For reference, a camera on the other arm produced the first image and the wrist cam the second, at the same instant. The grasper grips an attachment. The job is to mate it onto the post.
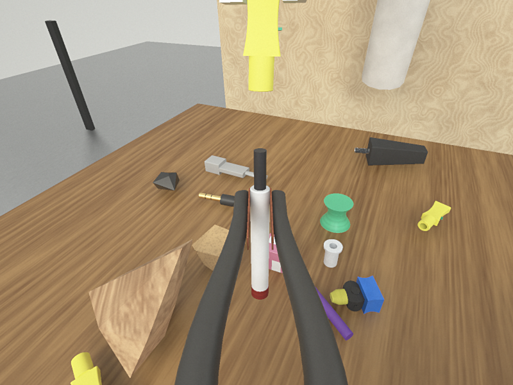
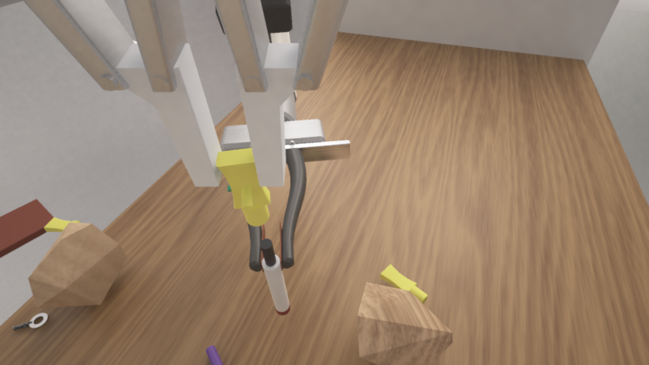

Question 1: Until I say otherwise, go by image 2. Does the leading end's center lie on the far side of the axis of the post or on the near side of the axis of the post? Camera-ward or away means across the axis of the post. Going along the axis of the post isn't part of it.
Near side
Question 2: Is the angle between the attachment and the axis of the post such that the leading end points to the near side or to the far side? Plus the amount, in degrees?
3 deg to the far side
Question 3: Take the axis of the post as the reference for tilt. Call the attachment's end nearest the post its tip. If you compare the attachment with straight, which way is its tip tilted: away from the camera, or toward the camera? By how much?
Away from the camera, 3 degrees
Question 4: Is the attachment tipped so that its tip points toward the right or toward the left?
Its tip points toward the right.
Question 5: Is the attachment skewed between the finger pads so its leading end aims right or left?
Right
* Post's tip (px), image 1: [260, 150]
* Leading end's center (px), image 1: [260, 90]
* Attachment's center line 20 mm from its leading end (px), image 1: [262, 42]
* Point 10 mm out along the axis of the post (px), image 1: [260, 130]
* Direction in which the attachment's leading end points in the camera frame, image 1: [-0.02, 0.92, 0.39]
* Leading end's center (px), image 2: [257, 216]
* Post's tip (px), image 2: [266, 243]
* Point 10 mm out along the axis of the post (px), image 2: [263, 234]
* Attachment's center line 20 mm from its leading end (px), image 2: [249, 192]
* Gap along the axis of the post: 28.5 mm
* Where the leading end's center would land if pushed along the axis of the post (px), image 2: [265, 245]
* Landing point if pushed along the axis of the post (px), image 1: [260, 149]
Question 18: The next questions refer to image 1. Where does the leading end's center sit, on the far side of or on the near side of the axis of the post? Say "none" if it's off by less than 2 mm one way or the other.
none
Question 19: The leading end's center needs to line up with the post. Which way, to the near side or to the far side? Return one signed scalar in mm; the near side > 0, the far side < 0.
+1.2
